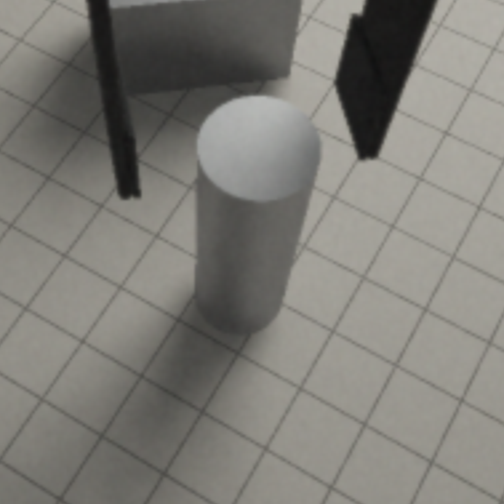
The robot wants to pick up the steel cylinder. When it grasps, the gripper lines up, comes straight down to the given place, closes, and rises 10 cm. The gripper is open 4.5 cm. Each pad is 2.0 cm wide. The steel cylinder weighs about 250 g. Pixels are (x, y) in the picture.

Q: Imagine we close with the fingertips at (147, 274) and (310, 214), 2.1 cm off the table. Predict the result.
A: It's held firmly, and lifts cleanly.
